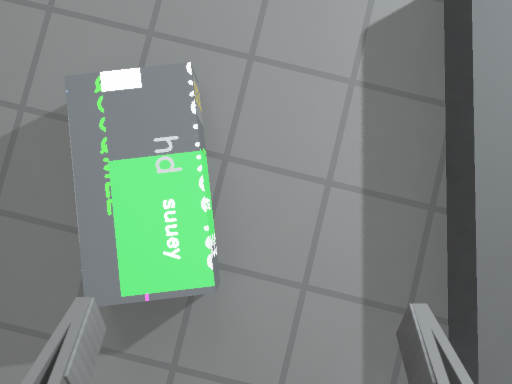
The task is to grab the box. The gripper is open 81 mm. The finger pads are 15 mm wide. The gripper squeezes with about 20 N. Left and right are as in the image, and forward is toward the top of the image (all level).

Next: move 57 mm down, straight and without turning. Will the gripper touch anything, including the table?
Yes

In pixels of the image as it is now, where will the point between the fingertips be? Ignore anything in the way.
[252, 283]

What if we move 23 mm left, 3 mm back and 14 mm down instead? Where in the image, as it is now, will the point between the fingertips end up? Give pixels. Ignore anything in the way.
[175, 315]

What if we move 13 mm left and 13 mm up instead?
[197, 328]

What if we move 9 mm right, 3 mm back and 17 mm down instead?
[281, 312]

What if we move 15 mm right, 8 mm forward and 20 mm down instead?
[300, 274]

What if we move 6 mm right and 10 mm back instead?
[272, 355]
